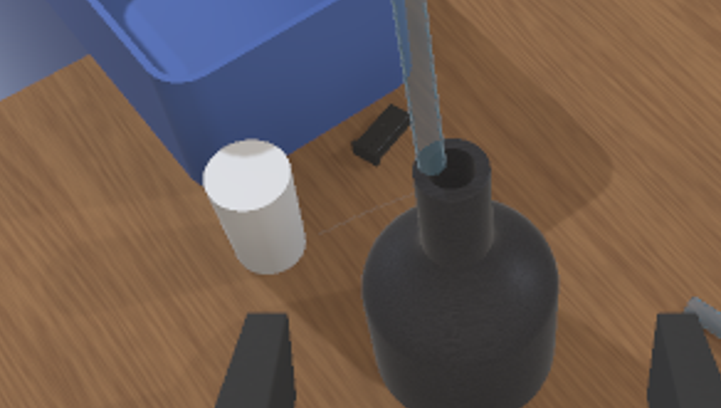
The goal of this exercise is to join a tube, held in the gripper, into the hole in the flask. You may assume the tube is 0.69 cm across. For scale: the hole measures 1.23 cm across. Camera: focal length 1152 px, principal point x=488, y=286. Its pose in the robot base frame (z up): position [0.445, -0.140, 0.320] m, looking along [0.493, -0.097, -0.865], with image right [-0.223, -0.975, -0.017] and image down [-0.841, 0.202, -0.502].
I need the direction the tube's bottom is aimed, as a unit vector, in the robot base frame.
[-0.03, -0.02, -1.00]

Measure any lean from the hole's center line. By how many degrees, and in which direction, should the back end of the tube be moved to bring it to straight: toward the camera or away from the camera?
1.7°, toward the camera

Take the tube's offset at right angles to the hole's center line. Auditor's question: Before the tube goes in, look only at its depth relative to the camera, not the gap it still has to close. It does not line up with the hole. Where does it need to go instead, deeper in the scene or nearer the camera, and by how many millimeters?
Deeper in the scene, 1.3 mm

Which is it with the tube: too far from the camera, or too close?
Too close to the camera, 1.3 mm.

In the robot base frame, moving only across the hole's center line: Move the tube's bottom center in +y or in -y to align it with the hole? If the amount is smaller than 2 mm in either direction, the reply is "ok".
-y

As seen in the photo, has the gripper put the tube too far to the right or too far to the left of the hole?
It has put it too far to the left.

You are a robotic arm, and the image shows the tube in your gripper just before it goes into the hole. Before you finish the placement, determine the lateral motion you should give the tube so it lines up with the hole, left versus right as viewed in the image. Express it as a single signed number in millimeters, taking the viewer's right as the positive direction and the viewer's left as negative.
+4.6 mm

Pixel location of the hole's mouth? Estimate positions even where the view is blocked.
x=451, y=168

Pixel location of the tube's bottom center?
x=431, y=163

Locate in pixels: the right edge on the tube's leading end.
x=445, y=162

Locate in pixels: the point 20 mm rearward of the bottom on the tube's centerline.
x=423, y=108

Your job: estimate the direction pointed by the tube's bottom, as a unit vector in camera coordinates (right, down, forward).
[0.04, 0.53, 0.85]

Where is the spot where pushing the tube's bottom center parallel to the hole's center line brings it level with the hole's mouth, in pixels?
x=432, y=174
